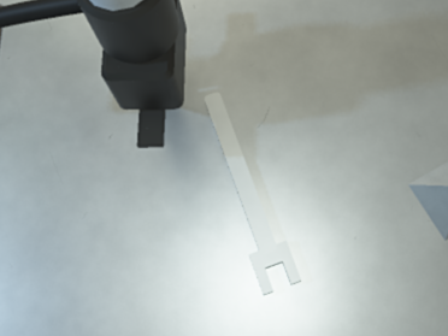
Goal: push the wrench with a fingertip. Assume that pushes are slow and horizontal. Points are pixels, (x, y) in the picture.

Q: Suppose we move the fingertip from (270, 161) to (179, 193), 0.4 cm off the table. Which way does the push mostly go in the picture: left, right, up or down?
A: left

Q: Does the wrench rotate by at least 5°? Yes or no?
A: Yes
